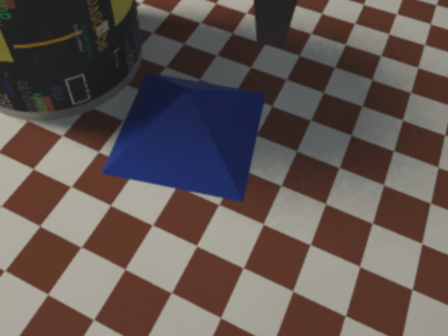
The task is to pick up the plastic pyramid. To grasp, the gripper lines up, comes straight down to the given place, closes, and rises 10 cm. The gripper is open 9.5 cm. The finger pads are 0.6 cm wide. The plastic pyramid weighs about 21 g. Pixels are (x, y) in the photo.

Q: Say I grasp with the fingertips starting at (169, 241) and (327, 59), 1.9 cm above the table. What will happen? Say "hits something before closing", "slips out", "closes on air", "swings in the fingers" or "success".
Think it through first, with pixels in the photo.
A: Way in: clear.
Between the pads: nothing. They close 1.5 cm short of it.
Answer: closes on air
